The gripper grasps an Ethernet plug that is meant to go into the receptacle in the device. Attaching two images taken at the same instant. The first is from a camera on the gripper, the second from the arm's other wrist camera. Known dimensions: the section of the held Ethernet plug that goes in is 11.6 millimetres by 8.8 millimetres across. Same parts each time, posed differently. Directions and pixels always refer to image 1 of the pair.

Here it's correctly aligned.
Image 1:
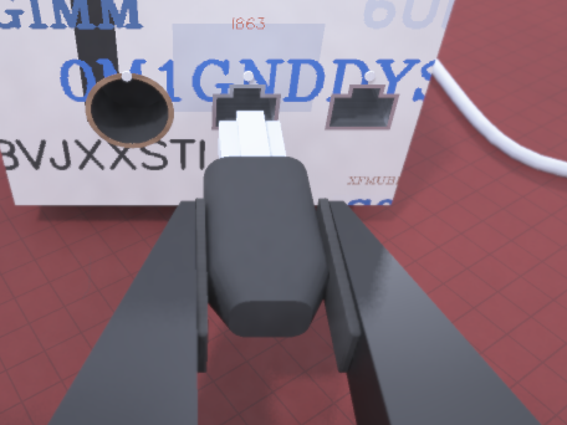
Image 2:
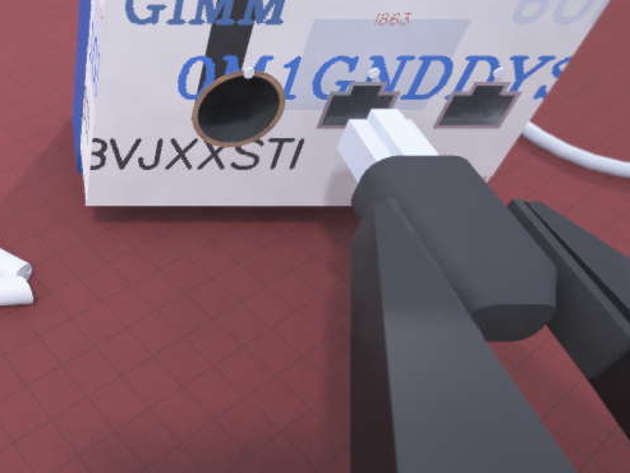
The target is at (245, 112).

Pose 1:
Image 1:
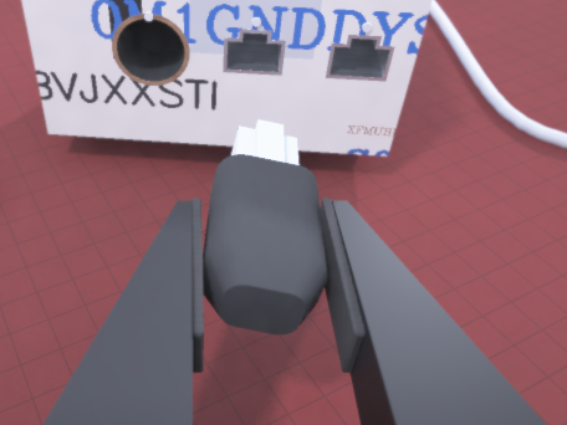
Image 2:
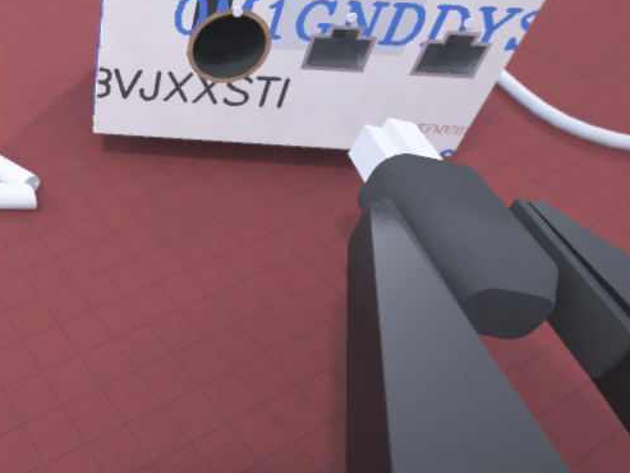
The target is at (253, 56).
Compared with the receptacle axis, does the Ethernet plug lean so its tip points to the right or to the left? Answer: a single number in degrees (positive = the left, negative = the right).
1
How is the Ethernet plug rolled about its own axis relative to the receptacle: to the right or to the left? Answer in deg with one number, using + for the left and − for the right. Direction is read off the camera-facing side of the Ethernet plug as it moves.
-9
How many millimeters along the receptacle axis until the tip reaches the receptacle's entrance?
28.4 mm

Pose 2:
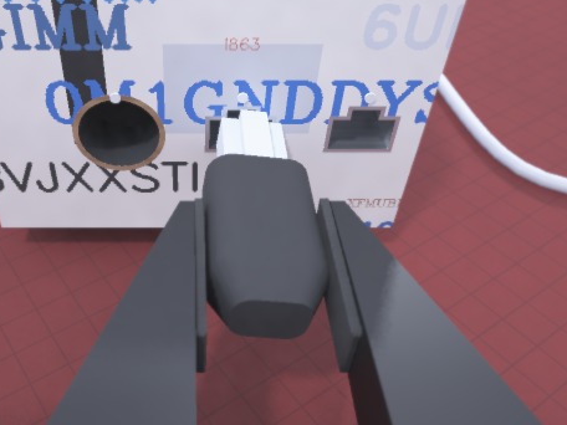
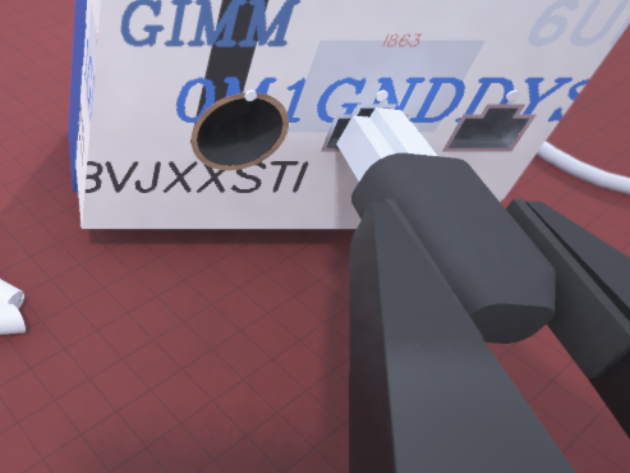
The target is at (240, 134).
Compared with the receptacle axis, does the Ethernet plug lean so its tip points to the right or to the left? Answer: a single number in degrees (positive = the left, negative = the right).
0
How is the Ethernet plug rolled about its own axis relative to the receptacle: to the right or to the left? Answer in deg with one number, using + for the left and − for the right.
-7
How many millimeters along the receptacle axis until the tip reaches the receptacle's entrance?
0.1 mm

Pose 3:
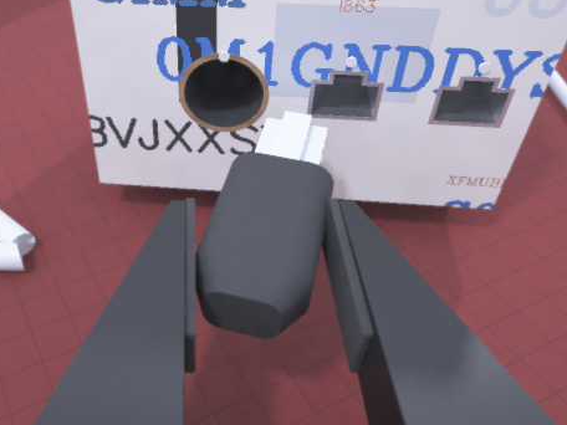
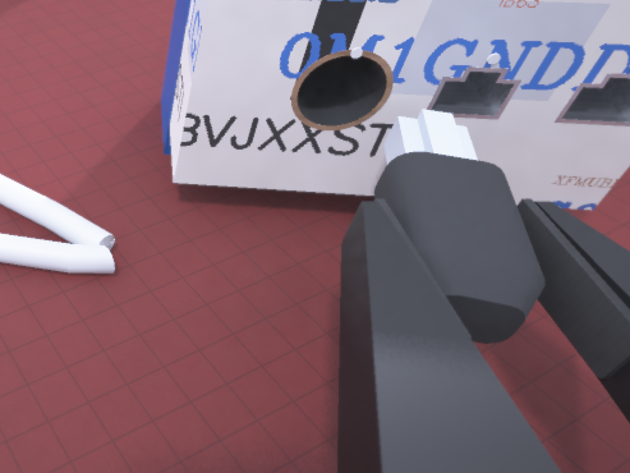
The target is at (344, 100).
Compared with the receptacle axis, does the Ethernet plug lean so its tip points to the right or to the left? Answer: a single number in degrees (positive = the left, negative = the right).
-10
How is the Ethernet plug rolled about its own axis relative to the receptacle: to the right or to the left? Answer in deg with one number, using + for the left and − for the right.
-1
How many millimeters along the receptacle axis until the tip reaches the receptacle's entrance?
7.0 mm

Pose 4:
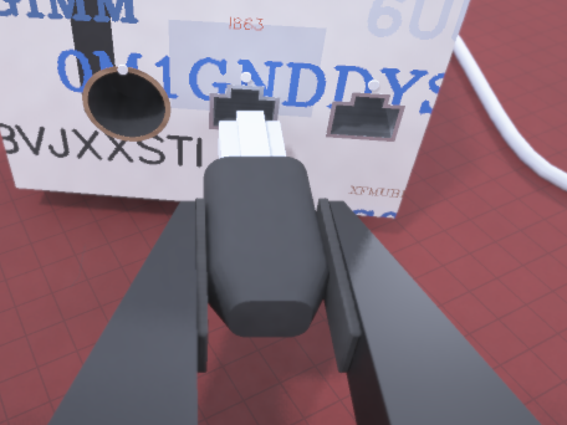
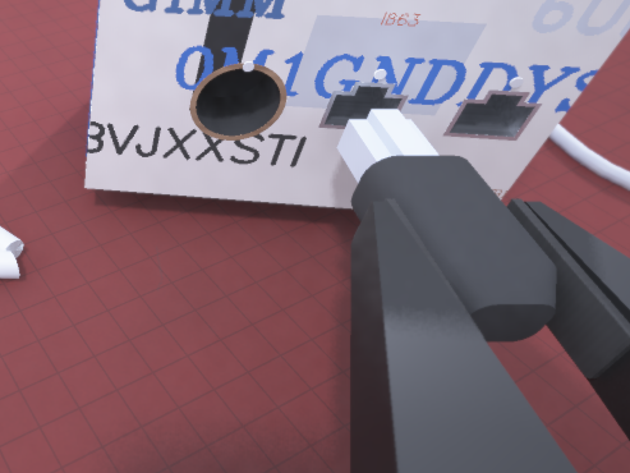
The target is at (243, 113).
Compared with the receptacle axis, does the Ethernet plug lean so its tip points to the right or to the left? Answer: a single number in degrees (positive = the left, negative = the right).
7
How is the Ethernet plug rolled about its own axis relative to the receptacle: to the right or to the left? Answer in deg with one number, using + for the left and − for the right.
0
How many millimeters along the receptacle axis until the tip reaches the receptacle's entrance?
4.7 mm

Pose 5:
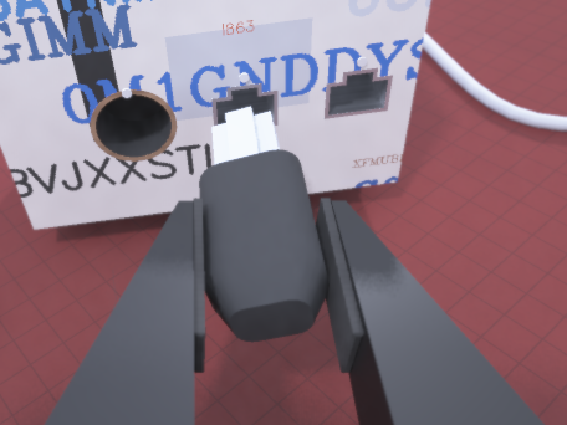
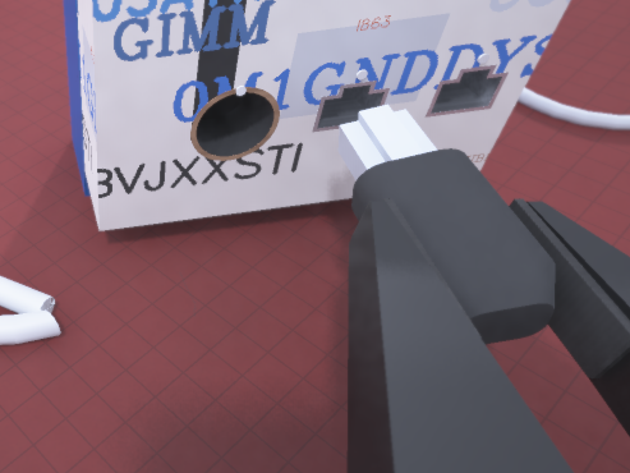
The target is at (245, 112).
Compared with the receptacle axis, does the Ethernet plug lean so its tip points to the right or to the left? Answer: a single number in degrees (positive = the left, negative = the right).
-4
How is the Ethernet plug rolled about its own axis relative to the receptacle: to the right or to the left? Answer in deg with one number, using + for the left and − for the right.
12
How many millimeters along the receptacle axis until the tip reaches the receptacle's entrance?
10.3 mm
